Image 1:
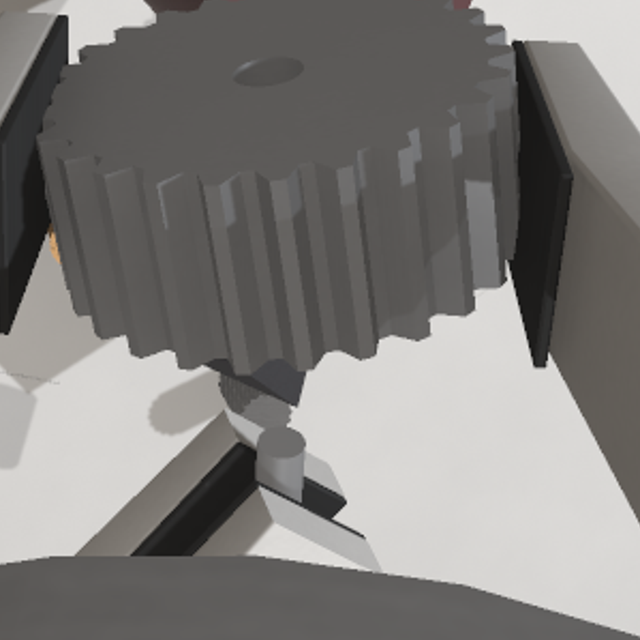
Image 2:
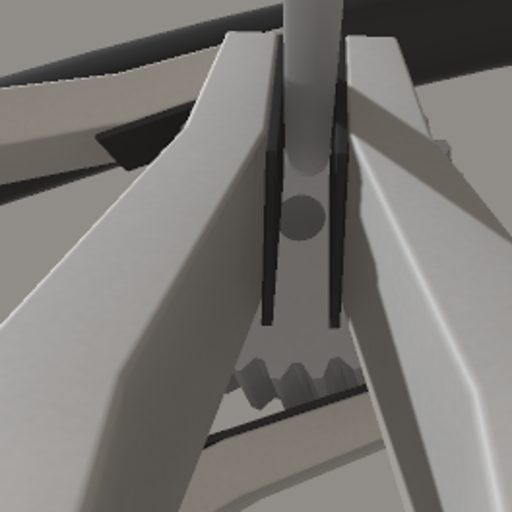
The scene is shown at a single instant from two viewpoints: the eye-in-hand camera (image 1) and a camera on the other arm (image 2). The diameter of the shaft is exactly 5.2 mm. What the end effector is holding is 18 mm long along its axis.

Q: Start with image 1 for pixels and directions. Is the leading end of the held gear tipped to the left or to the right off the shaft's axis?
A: right

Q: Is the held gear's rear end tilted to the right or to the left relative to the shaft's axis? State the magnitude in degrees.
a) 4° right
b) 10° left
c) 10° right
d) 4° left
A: b

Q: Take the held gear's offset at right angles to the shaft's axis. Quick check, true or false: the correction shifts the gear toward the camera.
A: False

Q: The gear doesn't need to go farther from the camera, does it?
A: Yes, it does.

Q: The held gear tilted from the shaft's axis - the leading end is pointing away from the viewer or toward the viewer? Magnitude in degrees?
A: toward, 4°

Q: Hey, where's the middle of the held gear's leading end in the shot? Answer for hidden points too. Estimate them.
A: x=292, y=242

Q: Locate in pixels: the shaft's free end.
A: x=281, y=442

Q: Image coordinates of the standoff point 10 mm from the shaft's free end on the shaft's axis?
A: x=286, y=368

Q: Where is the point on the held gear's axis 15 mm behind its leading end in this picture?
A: x=272, y=103

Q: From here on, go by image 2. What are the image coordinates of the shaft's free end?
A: x=307, y=155

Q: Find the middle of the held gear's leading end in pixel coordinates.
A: x=300, y=217

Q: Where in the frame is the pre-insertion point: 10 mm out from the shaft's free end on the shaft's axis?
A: x=306, y=180

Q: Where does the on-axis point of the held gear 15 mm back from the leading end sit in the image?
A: x=313, y=259

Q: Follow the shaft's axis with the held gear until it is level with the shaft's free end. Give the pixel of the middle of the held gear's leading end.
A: x=302, y=158

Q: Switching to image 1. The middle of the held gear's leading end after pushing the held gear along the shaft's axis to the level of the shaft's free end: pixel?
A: x=279, y=446
